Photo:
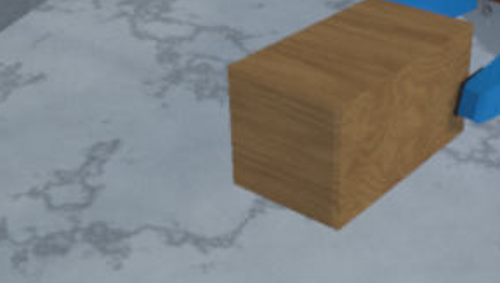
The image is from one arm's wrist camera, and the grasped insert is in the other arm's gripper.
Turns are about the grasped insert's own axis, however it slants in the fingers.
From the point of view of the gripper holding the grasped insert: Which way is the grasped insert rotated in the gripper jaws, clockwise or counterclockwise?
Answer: Clockwise
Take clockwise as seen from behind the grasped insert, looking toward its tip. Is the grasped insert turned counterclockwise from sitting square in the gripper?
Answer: No
